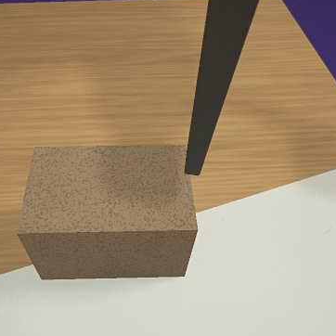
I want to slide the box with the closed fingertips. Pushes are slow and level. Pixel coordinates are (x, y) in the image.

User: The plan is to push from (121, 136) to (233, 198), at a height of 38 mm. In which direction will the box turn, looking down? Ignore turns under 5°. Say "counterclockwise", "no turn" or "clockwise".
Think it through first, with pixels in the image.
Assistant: In the image, it goes mostly right.
The center of mass is at (111, 213). Projected to the push's height, it's at (110, 204).
The push's line passes above the center of mass.
Pushing right, above the center of mass, turns it clockwise.
Answer: clockwise
